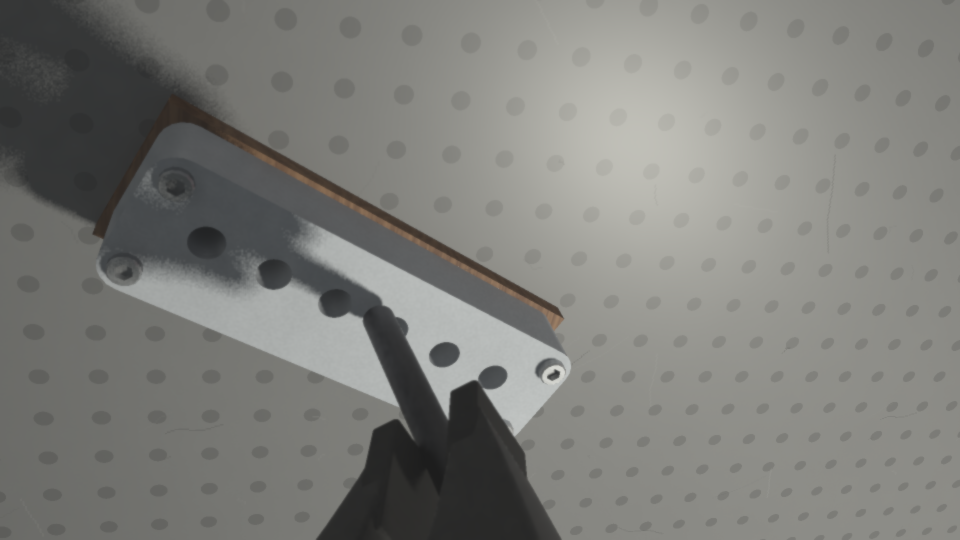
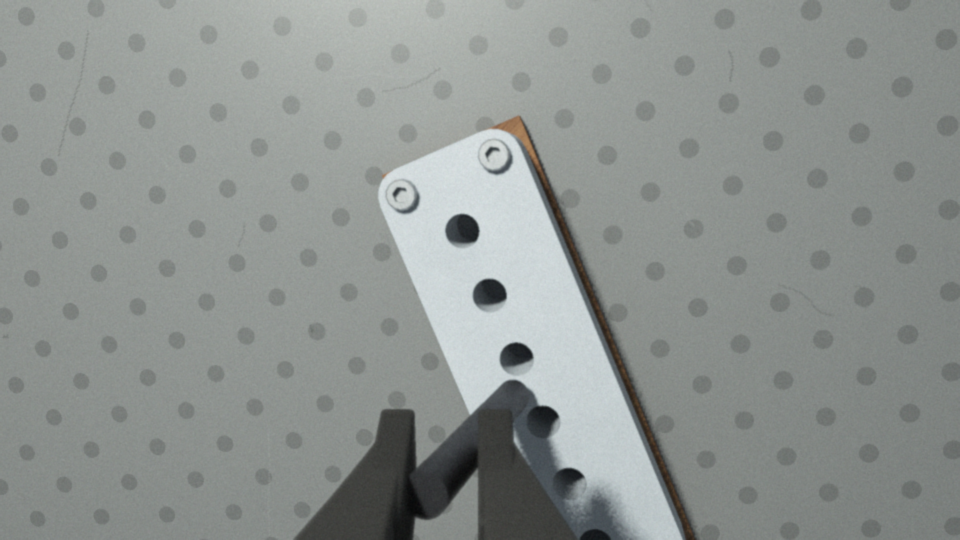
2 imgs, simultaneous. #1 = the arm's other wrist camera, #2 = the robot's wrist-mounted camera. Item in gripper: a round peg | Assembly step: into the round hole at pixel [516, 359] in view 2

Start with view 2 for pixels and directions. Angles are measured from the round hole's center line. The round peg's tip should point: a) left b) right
a

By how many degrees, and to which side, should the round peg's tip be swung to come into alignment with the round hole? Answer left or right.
8 degrees, left

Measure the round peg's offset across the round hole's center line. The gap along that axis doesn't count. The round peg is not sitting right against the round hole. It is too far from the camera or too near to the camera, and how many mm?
Too far from the camera, by 6.8 mm.

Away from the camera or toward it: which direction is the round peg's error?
Away from the camera.
